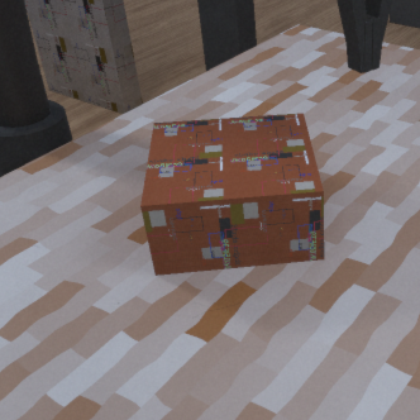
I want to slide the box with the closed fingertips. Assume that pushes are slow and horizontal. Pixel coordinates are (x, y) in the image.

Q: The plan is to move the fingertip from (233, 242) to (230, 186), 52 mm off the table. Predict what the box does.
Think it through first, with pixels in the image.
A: In the image, it goes mostly up.
The center of mass is at (235, 188). Projected to the push's height, it's at (233, 170).
The push's line passes through the center of mass.
Pushing up, through the center of mass, slides it with almost no turn.
Answer: It slides along with almost no turn.
